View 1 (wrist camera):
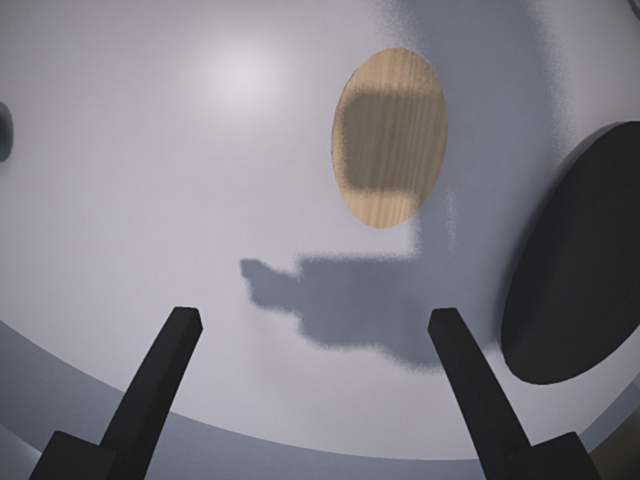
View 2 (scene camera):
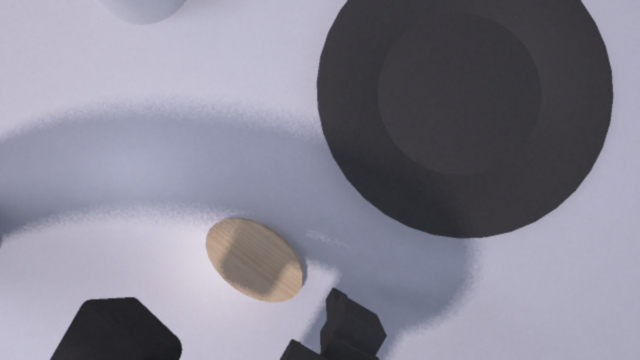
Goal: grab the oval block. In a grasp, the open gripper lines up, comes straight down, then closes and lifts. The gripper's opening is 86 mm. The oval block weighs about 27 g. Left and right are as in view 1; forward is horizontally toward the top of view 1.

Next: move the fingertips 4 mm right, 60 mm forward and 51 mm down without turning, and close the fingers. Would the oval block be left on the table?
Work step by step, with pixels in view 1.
Open fingertips: (228, 138) and (418, 141)
Their height above the table: 7 mm
Way in: a finger hits the oval block at (422, 153).
Answer: Yes.
